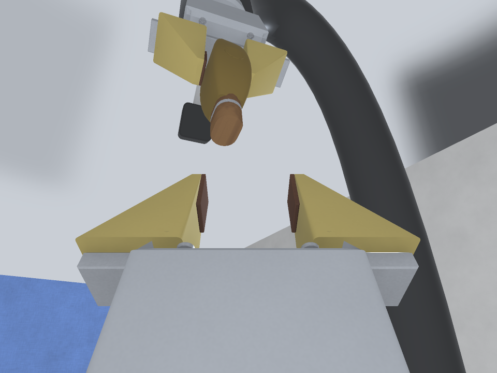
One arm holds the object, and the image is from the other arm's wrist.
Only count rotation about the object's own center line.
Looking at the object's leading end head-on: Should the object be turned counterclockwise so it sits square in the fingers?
yes
